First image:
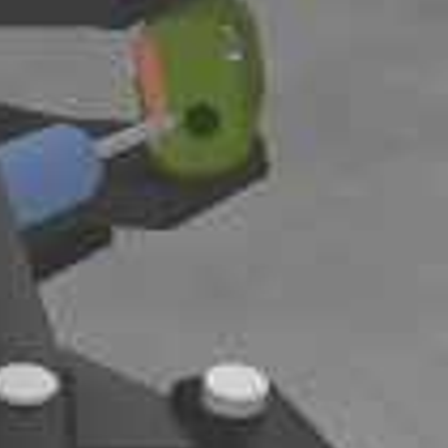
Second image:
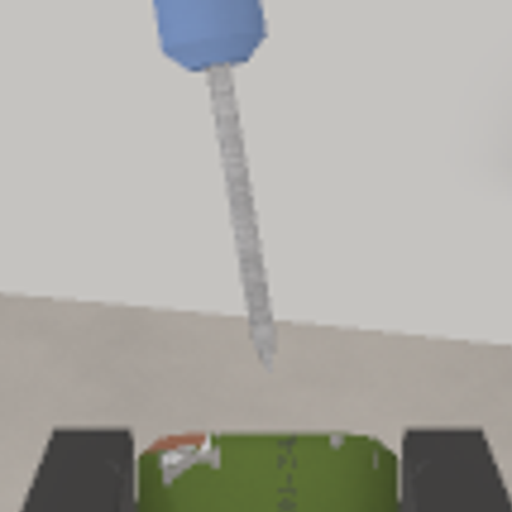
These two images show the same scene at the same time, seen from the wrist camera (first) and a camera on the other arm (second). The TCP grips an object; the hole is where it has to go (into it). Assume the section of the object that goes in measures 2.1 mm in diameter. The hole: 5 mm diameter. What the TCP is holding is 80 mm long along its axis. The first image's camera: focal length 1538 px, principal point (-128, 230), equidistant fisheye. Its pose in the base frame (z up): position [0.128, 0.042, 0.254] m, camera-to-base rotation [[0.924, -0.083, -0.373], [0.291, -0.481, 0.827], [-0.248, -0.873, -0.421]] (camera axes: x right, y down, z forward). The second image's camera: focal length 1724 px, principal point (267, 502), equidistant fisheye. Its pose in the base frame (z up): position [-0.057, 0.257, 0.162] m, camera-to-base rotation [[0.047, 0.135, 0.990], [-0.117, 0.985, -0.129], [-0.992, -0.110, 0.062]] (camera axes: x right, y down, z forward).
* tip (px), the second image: (270, 373)
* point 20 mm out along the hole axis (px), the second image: (302, 232)
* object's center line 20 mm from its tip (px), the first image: (105, 147)
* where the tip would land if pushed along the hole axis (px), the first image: (182, 104)
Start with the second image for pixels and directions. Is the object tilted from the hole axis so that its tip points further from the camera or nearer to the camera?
further
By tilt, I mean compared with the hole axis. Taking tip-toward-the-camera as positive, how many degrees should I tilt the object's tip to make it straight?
17 degrees
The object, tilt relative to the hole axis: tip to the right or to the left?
right
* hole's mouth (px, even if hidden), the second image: (303, 447)
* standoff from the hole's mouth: 6.3 mm
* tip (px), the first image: (177, 118)
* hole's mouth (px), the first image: (201, 122)
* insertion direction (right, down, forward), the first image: [0.31, -0.37, 0.88]
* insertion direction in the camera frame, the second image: [0.00, 0.99, -0.15]
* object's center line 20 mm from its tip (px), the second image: (232, 149)
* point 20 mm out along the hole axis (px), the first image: (184, 172)
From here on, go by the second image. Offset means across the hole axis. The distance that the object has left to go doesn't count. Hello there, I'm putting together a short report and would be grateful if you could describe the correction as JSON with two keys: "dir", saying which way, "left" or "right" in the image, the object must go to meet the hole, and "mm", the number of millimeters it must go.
{"dir": "right", "mm": 3.0}
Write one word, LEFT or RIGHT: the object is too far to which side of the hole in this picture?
LEFT
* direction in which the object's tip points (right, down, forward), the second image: [0.16, 0.97, 0.15]
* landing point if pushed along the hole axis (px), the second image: (270, 443)
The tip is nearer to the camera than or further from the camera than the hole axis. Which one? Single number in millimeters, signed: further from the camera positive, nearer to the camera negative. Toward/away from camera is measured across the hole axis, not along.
-2.1
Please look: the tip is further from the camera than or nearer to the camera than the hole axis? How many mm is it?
2.1 mm nearer
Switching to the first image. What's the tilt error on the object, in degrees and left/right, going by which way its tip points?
20° right
